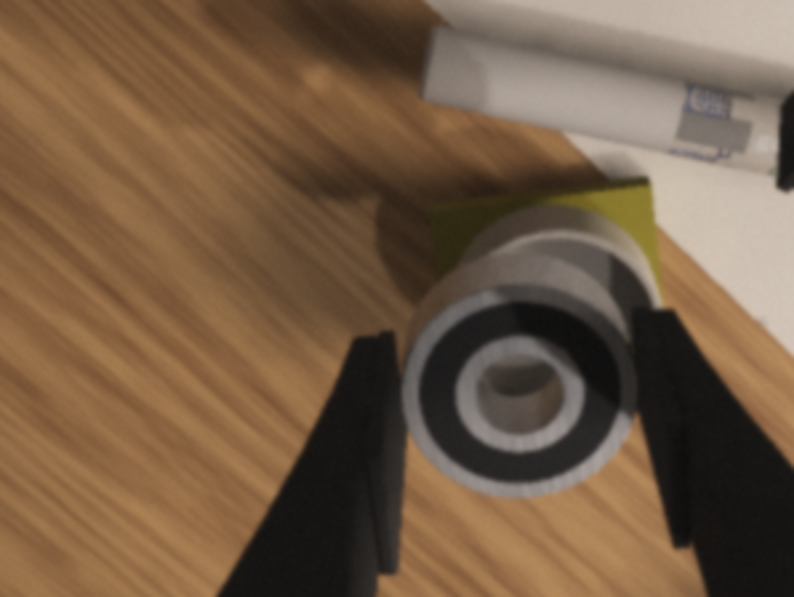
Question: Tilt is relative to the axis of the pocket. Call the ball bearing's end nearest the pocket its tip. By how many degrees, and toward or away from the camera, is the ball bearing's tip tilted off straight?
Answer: 3.5 degrees, toward the camera.

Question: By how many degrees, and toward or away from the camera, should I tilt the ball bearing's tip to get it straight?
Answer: 3.5 degrees, away from the camera.

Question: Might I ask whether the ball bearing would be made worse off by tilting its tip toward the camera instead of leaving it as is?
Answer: Yes

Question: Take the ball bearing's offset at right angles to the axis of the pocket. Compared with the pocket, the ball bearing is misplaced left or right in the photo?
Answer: Left

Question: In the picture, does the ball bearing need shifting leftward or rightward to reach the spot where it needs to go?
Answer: It needs shifting rightward.

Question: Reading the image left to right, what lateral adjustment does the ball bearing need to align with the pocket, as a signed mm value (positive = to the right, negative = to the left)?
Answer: +6.5 mm

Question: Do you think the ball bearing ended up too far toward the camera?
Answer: Yes

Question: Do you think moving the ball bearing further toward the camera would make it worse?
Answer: Yes
